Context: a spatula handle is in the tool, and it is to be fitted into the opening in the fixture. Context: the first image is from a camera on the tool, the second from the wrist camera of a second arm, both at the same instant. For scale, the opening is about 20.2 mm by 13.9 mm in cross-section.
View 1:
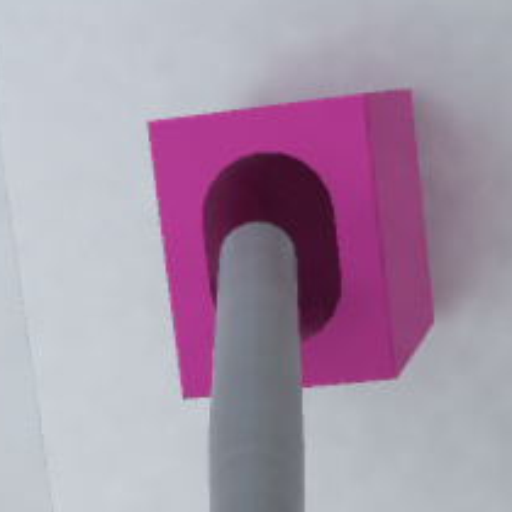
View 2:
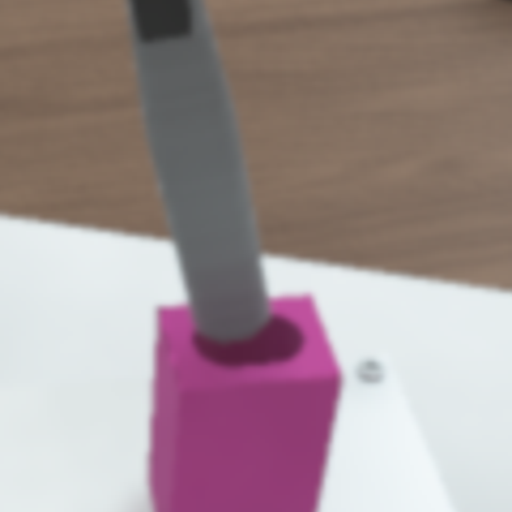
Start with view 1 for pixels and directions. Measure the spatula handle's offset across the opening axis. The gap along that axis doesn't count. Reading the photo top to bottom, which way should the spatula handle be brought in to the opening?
Toward the top

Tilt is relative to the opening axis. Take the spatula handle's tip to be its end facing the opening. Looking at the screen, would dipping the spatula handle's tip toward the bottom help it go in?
Yes

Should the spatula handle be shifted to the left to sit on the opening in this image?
No

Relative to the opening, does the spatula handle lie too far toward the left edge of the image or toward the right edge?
It lies too far toward the left edge.

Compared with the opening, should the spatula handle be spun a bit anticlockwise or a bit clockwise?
anticlockwise

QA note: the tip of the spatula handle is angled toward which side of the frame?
Left
